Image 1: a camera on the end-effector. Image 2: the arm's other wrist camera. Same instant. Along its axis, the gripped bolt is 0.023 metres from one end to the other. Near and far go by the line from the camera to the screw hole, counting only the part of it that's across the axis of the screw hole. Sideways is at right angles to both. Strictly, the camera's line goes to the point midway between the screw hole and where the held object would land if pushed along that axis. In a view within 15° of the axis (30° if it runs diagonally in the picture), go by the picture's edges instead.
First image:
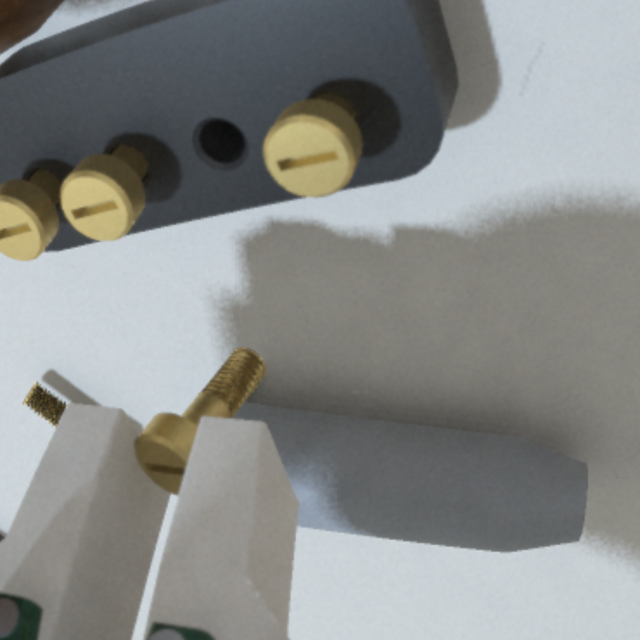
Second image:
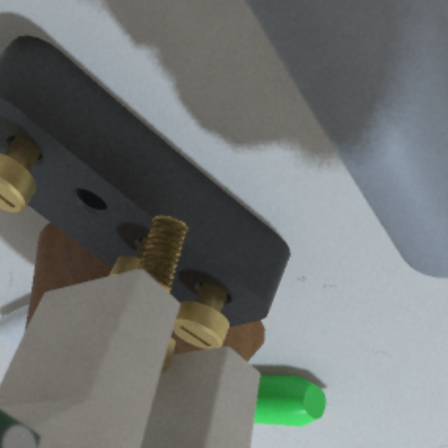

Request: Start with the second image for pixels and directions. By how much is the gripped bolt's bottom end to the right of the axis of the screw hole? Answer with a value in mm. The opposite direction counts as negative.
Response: 14.3

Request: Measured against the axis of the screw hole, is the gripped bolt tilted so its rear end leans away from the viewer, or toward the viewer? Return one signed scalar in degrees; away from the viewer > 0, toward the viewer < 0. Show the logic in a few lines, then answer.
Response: Tip at (170, 222)
10 mm back along its center line: (153, 282)
If it were straight, that would be at (145, 275)
The difference has a component of 4.4 px away from the viewer
At about 2.58 px/mm, that's 4.4 / 2.58 = 1.7 mm
Its rear end leans asin(1.7 / 10) = 10° that way, so its tip points toward the viewer
=> 10

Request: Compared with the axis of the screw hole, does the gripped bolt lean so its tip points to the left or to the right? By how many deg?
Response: left, 10°

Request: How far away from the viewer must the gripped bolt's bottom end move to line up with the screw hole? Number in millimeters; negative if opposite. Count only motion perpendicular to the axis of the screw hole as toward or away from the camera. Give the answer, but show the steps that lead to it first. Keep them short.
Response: The second image: tip at (170, 222), screw hole at (90, 202)
The first image: tip at (250, 362), screw hole at (220, 144)
Let g be the gap along the axis, d the offset away from the second image's camera, and s the offset to the right in the second image
s ≈ 14.3 mm
In the second image it looks -3.7 mm out along the axis: 0.9 g + 0.44 d - 0.02 s = -3.7
In the first image it looks 21.2 mm across the axis (right is positive): -0.95 d - 0.33 s = 21.2
Solving: g = 9.5 mm, d = -27.3 mm
=> 27.3
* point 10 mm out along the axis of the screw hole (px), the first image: (193, 184)
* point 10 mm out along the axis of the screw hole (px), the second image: (66, 244)
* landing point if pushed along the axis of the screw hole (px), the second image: (193, 176)
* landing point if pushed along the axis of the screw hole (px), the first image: (267, 320)

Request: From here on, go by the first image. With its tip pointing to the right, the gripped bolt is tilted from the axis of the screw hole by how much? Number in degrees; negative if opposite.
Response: 13

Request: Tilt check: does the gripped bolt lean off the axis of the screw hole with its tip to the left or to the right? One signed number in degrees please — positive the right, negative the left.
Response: 13
